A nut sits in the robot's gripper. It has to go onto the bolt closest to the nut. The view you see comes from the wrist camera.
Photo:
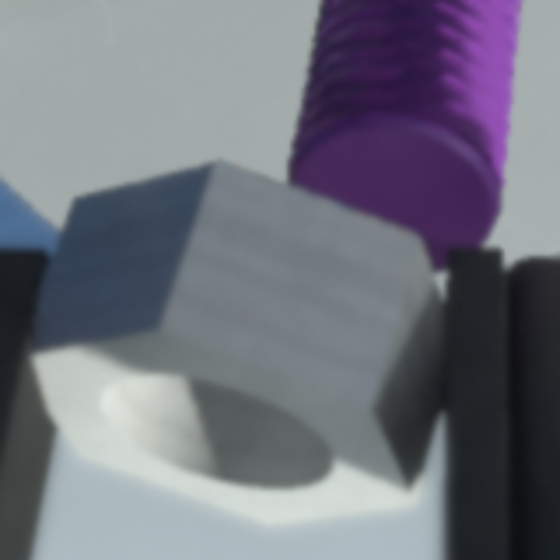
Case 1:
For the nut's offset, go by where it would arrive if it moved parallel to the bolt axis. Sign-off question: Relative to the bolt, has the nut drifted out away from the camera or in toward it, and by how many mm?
Out away from the camera, 1.6 mm
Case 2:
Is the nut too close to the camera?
No.
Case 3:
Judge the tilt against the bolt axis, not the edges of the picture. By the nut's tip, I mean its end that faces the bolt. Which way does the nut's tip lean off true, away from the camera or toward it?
Toward
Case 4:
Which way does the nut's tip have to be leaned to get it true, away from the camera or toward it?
Away
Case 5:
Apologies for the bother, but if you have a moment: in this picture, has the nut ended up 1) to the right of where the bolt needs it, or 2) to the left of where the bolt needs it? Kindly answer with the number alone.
2
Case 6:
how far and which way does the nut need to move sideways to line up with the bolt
3.9 mm right
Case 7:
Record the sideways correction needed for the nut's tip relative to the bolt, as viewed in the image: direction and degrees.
Left, 7°
